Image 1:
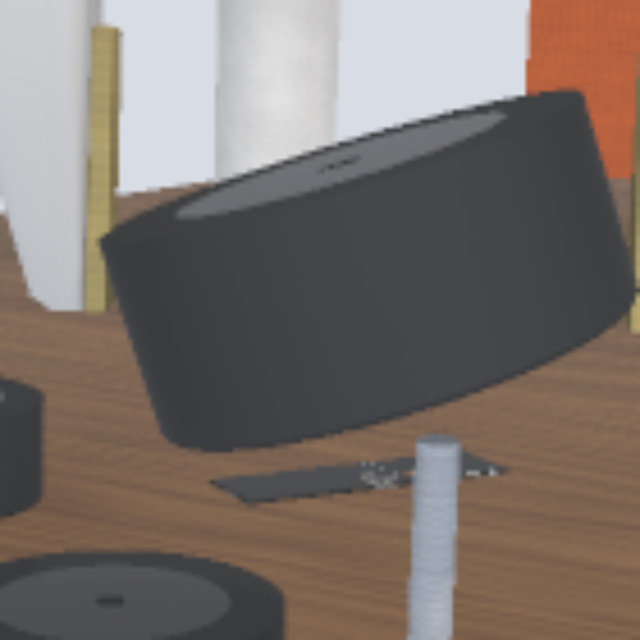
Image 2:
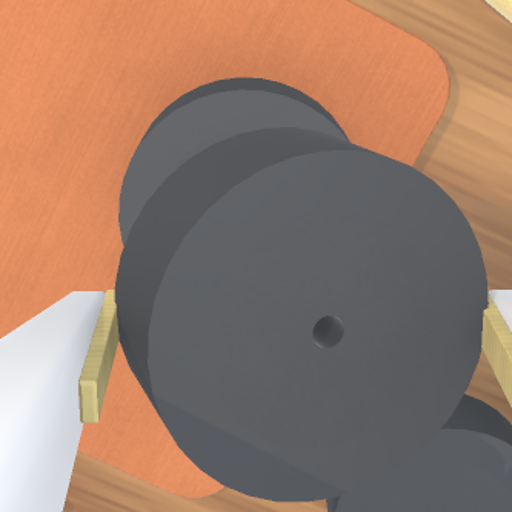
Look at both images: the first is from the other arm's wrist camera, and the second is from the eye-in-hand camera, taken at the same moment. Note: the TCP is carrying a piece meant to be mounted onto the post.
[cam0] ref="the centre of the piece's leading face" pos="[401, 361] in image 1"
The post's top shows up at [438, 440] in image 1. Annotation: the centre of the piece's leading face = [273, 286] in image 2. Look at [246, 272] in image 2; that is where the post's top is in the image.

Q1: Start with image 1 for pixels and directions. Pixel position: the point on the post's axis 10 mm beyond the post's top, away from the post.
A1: [442, 347]
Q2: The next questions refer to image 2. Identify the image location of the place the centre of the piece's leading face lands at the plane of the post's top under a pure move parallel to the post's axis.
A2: [271, 270]
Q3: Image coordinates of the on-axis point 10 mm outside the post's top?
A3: [247, 292]
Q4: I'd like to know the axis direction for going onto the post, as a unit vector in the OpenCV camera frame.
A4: [-0.02, -0.23, 0.97]
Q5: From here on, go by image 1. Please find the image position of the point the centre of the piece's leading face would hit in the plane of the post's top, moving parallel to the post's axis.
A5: [397, 439]
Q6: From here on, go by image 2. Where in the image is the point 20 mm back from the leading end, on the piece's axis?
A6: [323, 327]
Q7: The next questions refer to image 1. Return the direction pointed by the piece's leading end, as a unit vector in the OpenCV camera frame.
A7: [0.29, 0.95, 0.16]
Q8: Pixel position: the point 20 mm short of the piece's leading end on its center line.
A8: [345, 180]
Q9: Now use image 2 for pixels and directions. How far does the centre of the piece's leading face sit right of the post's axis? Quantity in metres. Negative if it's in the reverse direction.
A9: 0.0043
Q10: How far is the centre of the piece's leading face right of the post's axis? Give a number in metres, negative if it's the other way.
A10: 0.0043
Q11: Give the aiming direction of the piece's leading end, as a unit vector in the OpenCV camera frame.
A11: [-0.34, -0.21, 0.92]
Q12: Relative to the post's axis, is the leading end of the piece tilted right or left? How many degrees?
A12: left, 18.9 deg
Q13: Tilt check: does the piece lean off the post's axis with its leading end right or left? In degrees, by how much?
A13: left, 18.9 deg
